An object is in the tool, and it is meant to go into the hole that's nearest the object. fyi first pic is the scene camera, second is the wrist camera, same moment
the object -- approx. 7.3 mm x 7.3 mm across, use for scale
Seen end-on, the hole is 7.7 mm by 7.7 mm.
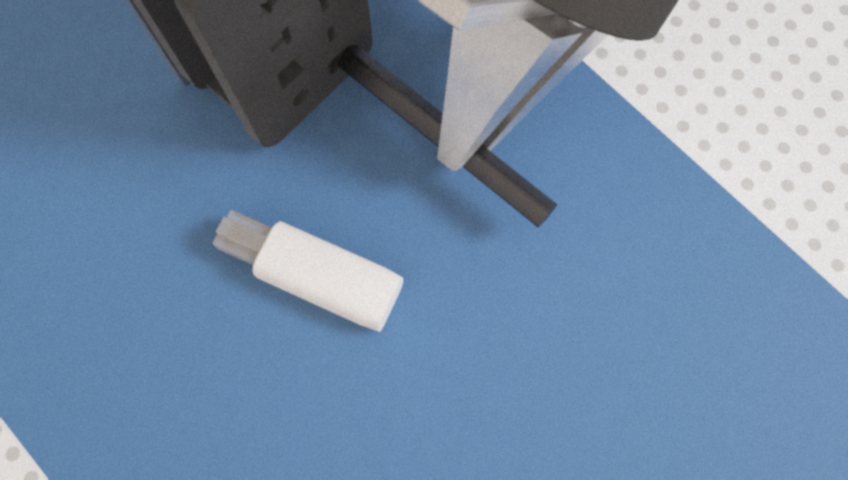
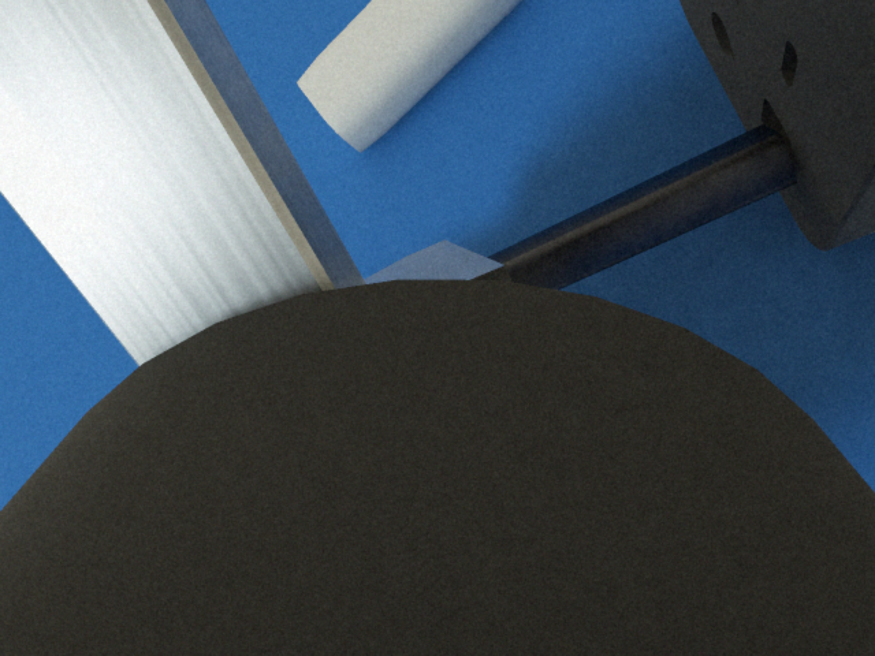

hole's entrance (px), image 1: (337, 62)
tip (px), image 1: (347, 55)
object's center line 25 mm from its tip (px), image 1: (407, 103)
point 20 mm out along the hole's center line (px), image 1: (384, 101)
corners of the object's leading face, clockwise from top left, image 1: (345, 47), (358, 43), (349, 63), (336, 67)
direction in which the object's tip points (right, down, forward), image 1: [-0.75, -0.63, 0.18]
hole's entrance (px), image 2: (775, 132)
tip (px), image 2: (779, 153)
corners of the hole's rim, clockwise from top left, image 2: (764, 94), (792, 144), (786, 167), (760, 121)
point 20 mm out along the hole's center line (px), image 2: (629, 199)
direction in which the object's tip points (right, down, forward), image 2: [0.87, -0.40, -0.29]
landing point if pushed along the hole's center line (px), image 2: (788, 149)
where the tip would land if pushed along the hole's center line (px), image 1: (344, 53)
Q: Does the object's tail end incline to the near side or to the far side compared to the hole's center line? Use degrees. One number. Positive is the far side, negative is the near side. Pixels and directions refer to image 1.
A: 0
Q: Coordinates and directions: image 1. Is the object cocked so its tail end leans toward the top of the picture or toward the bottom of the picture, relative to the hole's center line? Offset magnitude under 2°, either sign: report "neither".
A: neither
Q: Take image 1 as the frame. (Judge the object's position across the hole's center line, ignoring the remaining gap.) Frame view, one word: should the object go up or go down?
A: down
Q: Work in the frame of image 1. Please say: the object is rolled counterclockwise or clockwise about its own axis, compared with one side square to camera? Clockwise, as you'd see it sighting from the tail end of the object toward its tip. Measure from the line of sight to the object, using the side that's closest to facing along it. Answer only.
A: counterclockwise
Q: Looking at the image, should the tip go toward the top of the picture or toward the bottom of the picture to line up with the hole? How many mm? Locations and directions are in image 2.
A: 2.7 mm up
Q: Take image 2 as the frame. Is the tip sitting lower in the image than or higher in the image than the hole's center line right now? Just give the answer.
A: lower
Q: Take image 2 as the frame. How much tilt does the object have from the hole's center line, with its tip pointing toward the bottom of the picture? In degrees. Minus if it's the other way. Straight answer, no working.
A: -1
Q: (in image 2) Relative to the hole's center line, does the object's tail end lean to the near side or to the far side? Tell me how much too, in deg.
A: 1° to the near side
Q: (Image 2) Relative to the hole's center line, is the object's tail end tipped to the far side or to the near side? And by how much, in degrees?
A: 1° to the near side
